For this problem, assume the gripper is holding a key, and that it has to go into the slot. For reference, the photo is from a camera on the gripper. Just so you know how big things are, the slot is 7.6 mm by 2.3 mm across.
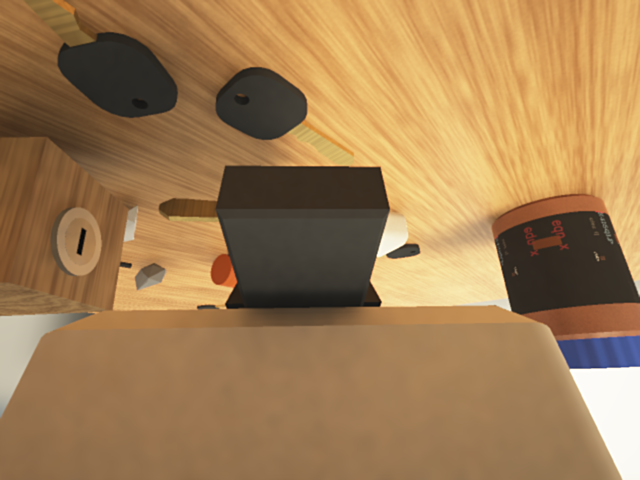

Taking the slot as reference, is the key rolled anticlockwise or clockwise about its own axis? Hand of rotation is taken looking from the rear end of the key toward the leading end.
clockwise
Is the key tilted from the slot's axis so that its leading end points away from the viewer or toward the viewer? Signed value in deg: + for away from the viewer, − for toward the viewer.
-8.2
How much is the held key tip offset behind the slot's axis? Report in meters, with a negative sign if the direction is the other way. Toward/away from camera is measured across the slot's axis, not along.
-0.0014
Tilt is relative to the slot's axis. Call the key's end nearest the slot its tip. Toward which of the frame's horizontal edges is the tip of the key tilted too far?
Toward the top edge
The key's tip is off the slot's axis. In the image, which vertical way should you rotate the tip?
Down
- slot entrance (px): (81, 241)
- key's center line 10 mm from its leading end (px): (197, 209)
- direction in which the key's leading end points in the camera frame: [-0.98, -0.01, -0.20]
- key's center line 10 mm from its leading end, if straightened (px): (196, 207)
